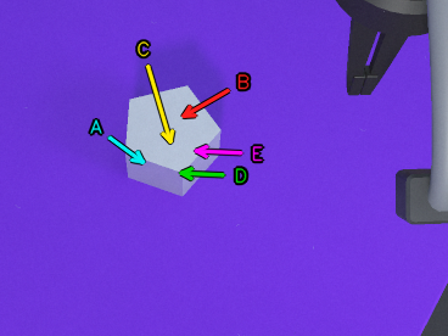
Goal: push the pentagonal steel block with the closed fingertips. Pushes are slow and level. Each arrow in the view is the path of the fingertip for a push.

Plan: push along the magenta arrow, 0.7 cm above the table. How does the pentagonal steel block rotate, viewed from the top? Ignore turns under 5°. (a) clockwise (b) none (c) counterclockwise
b
